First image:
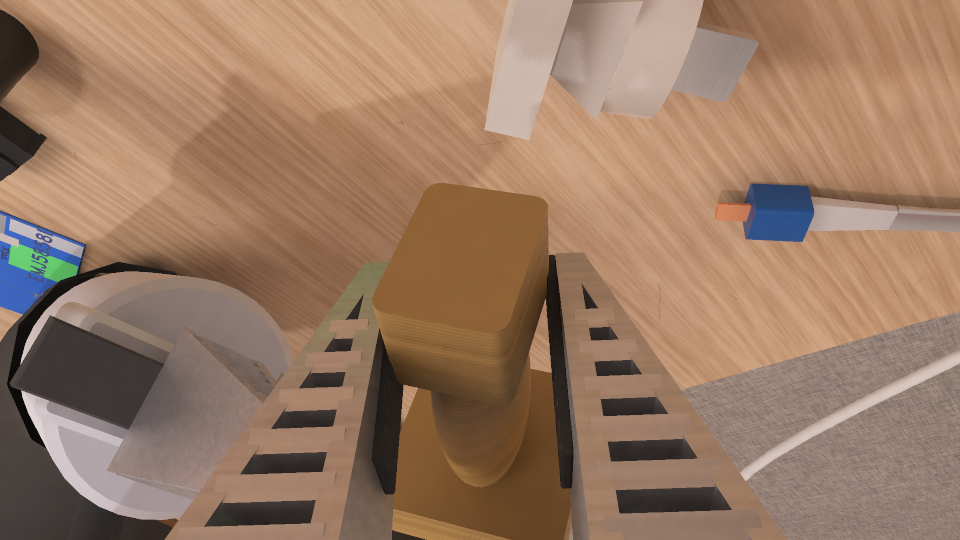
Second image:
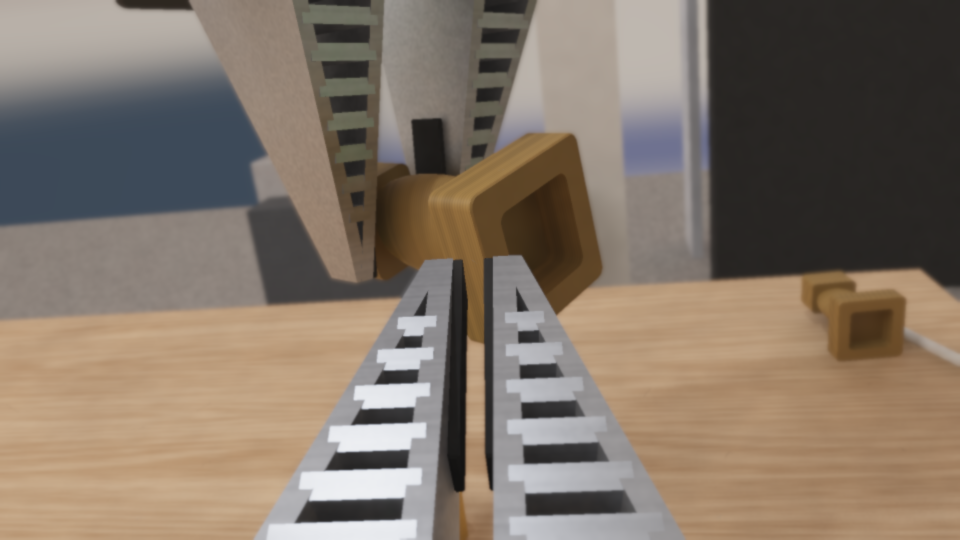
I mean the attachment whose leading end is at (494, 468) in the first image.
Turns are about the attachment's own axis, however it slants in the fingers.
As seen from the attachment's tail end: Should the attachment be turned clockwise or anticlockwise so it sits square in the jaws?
Anticlockwise
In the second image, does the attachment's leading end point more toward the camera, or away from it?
Toward
